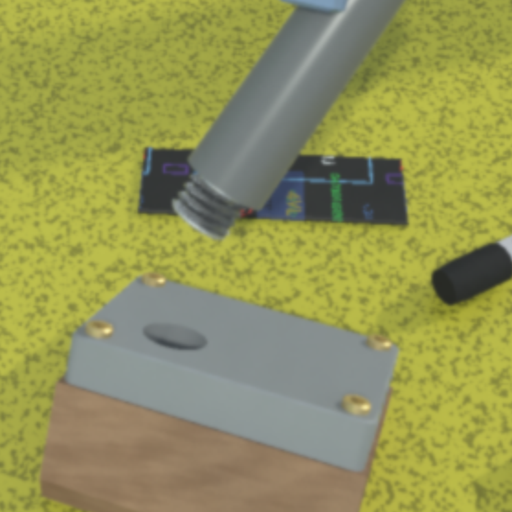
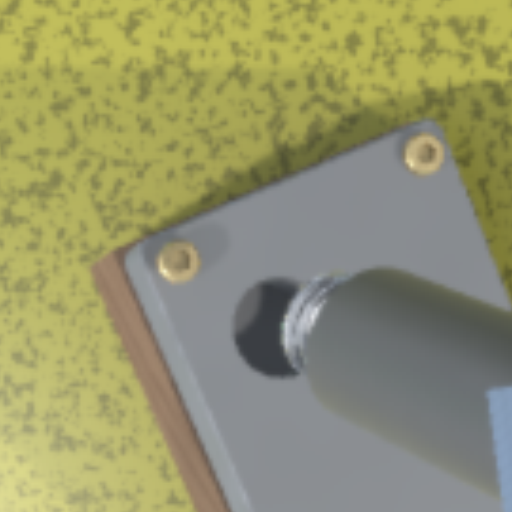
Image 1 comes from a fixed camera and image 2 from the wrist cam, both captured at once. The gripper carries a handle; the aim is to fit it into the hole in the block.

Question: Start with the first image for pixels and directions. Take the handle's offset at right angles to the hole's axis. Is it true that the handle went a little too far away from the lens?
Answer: No
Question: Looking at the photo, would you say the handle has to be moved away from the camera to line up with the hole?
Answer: Yes
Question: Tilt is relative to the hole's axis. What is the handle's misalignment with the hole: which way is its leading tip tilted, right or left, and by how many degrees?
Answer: Left, 23.1 degrees
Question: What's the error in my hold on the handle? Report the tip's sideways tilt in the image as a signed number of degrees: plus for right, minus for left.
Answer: -23.1°
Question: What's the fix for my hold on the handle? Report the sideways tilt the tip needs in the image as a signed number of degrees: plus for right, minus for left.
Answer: 23.1°
